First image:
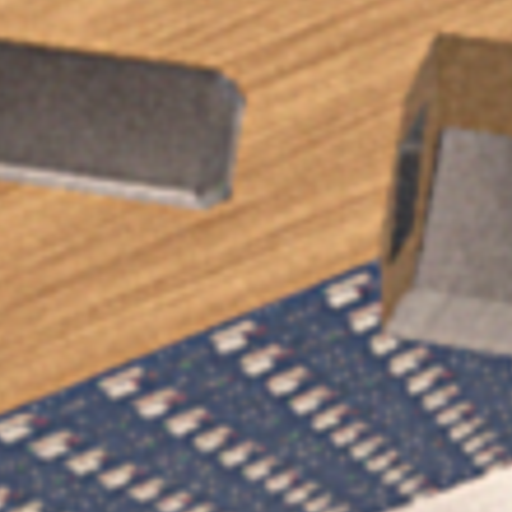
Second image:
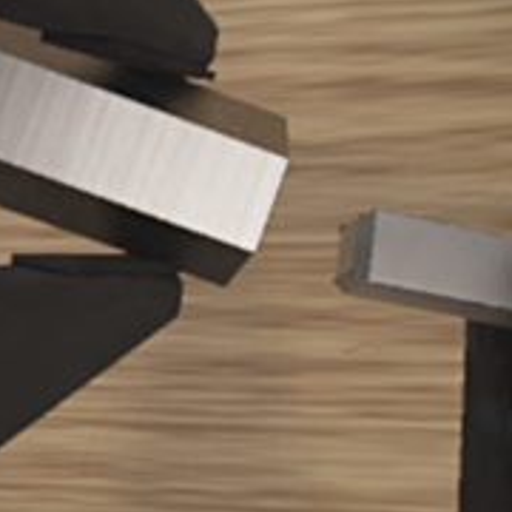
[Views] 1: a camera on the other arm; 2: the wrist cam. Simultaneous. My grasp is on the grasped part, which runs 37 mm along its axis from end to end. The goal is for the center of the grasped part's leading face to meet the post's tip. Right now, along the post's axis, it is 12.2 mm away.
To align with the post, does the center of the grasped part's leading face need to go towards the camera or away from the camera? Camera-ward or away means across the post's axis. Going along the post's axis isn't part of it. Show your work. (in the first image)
The first image: leading end at (407, 184), post at (235, 143)
The second image: leading end at (257, 203), post at (346, 249)
Let g be the gap along the axis, d the offset away from the first image's camera, and s the offset downward in the first image
s ≈ 1.1 mm
In the first image it looks 12.4 mm out along the axis: 1.0 g + 0.09 d = 12.4
In the second image it looks -3.3 mm across the axis (down is positive): -0.94 d - 0.35 s = -3.3
Solving: g = 12.1 mm, d = 3.1 mm
Answer: Towards
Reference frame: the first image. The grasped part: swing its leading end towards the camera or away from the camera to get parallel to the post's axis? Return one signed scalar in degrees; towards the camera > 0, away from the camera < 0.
-9
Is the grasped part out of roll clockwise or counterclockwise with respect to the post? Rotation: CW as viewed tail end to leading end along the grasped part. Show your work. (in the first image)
Across its leading end, its midline runs from (395, 312) to (419, 62)
Matched to the post, that would run from (388, 318) to (426, 51)
So it's rolled about 17° clockwise
Answer: Clockwise
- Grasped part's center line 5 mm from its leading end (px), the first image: (478, 195)
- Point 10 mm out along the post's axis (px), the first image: (378, 163)
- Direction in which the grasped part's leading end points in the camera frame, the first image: [-0.99, -0.15, 0.05]
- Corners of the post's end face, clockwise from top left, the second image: (338, 225), (360, 212), (354, 274), (331, 285)
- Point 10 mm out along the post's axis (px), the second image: (269, 233)
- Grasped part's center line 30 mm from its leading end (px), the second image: (23, 117)
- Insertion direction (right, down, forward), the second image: [0.96, 0.20, 0.19]
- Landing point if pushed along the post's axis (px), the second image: (351, 222)
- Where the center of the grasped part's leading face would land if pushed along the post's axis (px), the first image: (237, 160)
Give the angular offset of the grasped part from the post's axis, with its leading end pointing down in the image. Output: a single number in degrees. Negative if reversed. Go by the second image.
8
